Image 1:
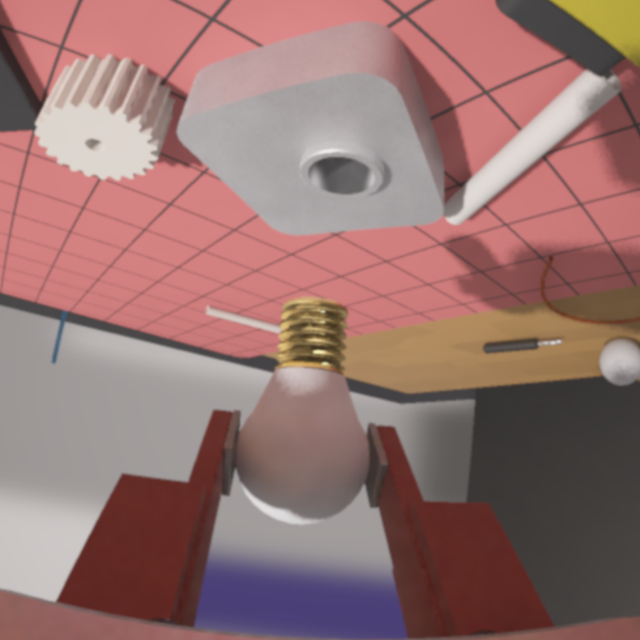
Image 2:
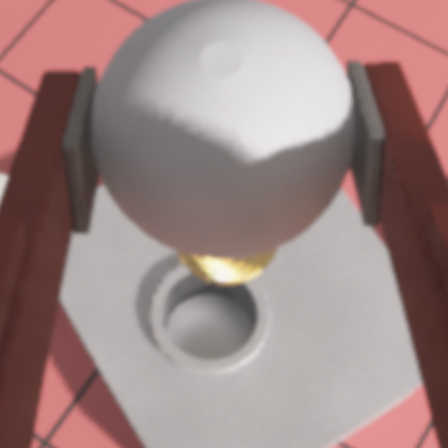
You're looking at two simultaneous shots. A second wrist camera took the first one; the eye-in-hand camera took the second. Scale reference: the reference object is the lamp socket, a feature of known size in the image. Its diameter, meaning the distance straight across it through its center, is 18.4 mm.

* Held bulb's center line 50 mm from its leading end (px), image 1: (297, 514)
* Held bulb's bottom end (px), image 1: (315, 308)
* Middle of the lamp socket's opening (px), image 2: (210, 314)
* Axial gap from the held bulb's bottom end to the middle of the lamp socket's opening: 39 mm
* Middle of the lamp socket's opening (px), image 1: (341, 176)
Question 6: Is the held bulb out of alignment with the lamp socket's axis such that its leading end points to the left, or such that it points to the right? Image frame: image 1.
Left
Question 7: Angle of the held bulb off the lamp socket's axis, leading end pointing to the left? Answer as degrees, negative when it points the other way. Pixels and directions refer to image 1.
2
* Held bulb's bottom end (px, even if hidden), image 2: (226, 234)
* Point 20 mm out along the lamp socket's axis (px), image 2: (211, 283)
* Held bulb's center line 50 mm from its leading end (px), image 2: (221, 69)
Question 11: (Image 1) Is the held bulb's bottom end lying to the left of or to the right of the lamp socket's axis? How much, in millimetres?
Left, 2 mm
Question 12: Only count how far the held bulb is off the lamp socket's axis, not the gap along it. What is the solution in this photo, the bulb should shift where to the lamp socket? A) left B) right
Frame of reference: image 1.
B
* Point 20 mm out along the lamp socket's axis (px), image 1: (333, 239)
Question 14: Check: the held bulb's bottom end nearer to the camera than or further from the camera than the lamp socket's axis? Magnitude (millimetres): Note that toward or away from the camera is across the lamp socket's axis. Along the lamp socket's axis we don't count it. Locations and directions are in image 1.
Further, 2 mm
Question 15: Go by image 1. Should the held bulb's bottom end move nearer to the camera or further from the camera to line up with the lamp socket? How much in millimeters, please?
Nearer, 2 mm
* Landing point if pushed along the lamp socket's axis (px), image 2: (221, 304)
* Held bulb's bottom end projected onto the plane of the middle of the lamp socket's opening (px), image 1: (332, 179)
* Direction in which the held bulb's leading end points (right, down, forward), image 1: [0.09, -0.98, 0.19]
